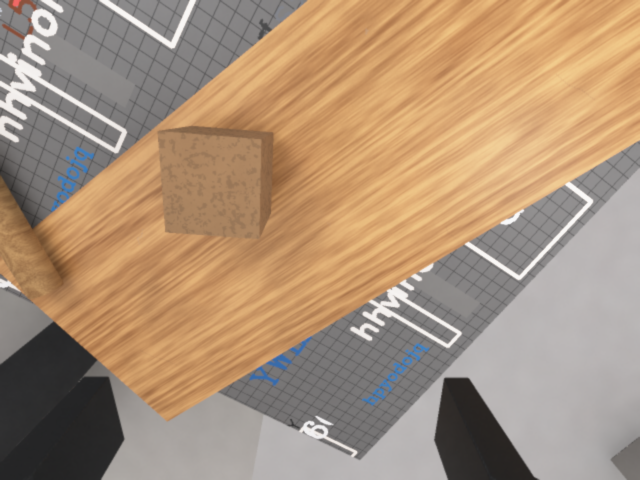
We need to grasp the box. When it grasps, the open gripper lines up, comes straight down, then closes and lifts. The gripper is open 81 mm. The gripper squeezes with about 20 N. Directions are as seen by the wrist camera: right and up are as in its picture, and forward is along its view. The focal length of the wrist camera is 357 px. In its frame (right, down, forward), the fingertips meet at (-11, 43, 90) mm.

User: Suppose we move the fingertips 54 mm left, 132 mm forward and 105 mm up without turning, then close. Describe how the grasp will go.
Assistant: It's held firmly, and lifts cleanly.
